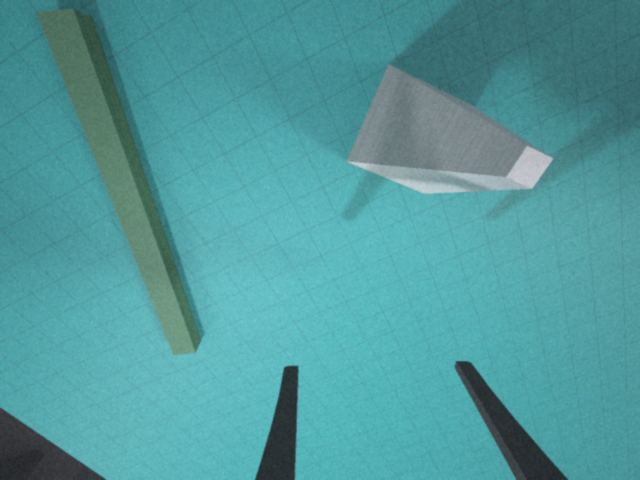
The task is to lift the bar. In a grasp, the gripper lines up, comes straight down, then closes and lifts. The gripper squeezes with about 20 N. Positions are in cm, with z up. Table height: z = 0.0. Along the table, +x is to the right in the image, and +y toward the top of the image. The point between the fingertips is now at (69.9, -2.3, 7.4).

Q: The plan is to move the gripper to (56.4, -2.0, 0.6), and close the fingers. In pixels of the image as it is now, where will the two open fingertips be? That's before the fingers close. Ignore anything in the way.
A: (99, 288) and (214, 286)

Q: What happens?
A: It's held firmly, and lifts cleanly.
